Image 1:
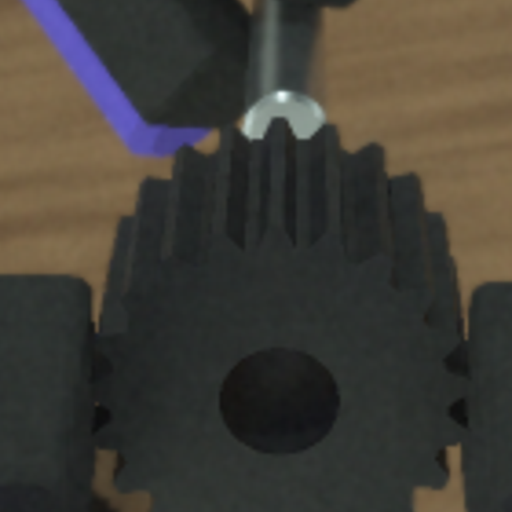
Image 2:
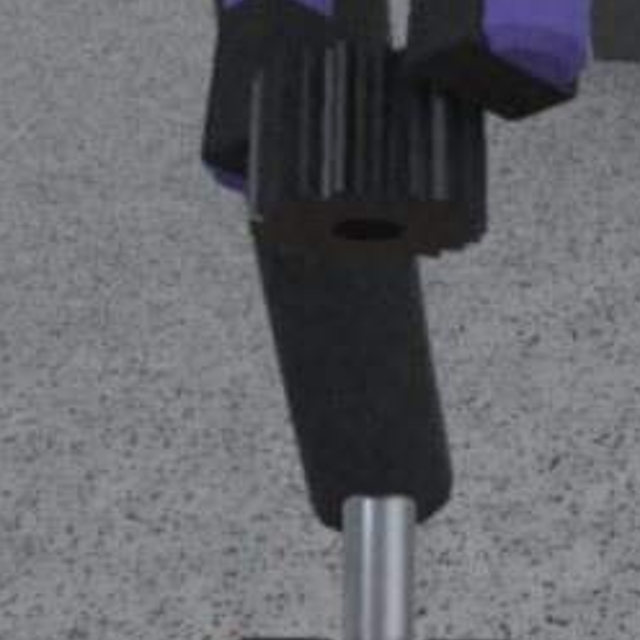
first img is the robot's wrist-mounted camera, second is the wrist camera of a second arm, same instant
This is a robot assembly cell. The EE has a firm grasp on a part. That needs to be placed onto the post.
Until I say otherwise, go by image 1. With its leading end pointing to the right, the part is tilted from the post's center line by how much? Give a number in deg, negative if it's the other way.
0
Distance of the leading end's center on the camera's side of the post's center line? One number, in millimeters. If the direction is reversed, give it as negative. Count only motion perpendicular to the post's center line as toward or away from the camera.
2.1
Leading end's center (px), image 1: (282, 277)
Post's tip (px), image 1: (285, 132)
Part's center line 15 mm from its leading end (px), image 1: (279, 399)
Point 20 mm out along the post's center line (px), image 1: (282, 254)
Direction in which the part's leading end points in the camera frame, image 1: [0.00, -0.25, 0.97]
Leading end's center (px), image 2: (367, 229)
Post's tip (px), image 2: (379, 499)
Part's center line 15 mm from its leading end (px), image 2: (369, 92)
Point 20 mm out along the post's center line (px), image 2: (382, 299)
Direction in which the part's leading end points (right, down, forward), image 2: [-0.01, 0.96, -0.28]
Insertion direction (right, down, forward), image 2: [-0.01, 0.96, -0.28]
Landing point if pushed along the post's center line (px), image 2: (363, 496)
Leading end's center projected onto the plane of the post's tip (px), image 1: (286, 109)
